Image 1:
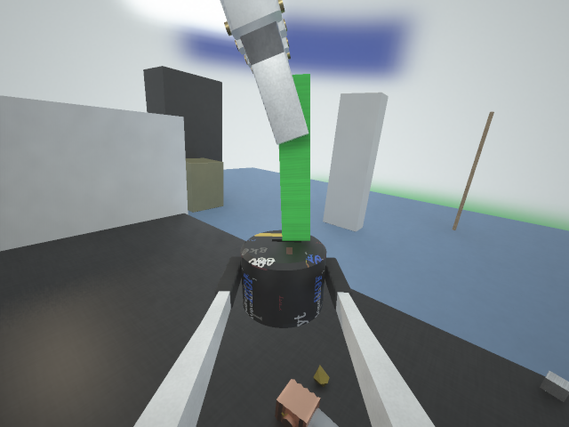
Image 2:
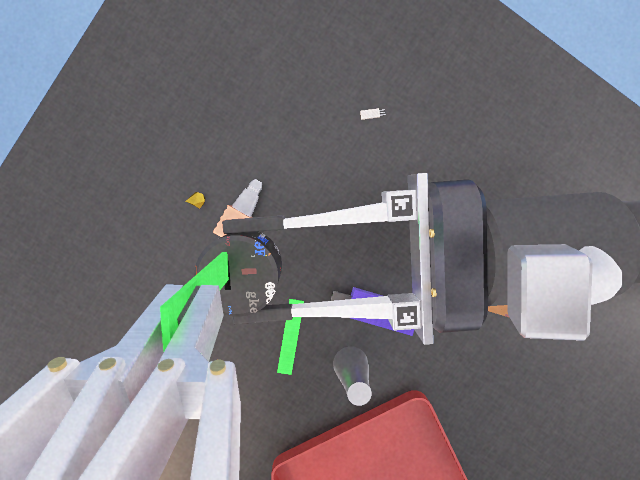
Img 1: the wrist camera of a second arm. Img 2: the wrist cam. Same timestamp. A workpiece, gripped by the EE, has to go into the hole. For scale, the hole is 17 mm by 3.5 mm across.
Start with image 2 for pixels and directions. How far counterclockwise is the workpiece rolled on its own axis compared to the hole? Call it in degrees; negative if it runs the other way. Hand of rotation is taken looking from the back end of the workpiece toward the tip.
-2
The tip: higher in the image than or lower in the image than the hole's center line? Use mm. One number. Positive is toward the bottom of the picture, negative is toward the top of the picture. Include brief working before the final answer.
Tip at [225, 265], hole at [226, 275]
Gap along the axis ≈ 0.5 mm
Pushed straight in, it lands at [225, 265]
Its miss has a component of 9.7 px toward the top of the picture
Scale that way ≈ 1.73 px/mm
Offset = 9.7 / 1.73 = 5.6 mm
Answer: -5.6
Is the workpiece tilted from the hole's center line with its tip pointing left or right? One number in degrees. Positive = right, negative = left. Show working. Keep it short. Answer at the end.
Tip at [225, 265]
50 mm back along its center line: [197, 295]
If it were straight, that would be at [199, 290]
The difference has a component of 2.4 px left
At about 2.36 px/mm, that's 2.4 / 2.36 = 1.0 mm
Its back end leans asin(1.0 / 50) = 1° that way, so its tip points right
Answer: +1
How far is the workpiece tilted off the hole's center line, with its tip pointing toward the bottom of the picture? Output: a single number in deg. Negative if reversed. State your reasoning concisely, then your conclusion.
Tip at [225, 265]
50 mm back along its center line: [197, 295]
If it were straight, that would be at [199, 290]
The difference has a component of 5.2 px toward the bottom of the picture
At about 2.27 px/mm, that's 5.2 / 2.27 = 2.3 mm
Its back end leans asin(2.3 / 50) = 3° that way, so its tip points toward the top of the picture
Answer: -3
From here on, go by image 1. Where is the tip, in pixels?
[296, 240]
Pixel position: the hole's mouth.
[286, 240]
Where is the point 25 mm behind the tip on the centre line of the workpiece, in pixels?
[295, 197]
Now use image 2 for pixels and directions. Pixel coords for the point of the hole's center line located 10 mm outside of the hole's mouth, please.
[222, 279]
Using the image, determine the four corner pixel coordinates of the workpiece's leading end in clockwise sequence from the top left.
[222, 251], [227, 251], [228, 279], [223, 279]
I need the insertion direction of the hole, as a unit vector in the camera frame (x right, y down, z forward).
[-0.04, -0.14, 0.99]
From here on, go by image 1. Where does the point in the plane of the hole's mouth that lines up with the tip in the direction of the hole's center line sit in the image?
[296, 240]
